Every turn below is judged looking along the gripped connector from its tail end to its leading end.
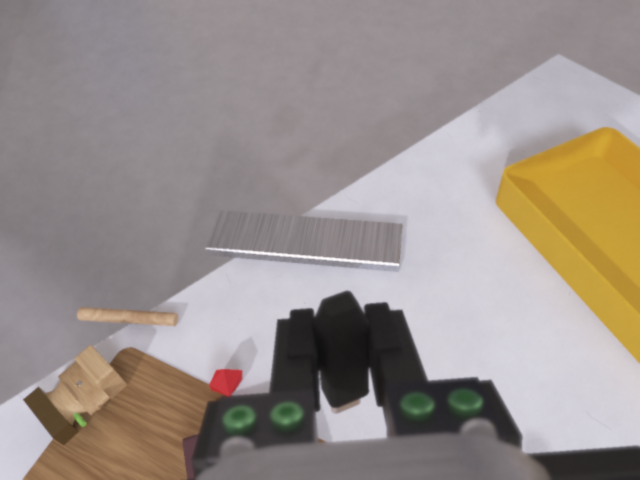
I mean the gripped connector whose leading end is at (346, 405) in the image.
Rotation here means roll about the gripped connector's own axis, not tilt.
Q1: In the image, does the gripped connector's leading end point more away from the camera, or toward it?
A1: away
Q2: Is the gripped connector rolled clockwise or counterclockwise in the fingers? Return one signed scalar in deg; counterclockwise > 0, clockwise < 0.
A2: 20
